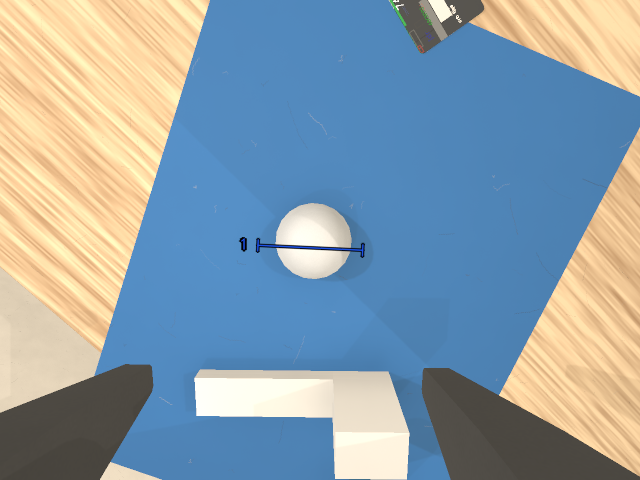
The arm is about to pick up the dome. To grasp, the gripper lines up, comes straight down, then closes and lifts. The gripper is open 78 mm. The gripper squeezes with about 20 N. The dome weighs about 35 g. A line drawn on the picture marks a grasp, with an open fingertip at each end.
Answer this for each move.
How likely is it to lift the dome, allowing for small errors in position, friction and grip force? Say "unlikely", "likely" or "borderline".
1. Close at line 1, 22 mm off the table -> unlikely
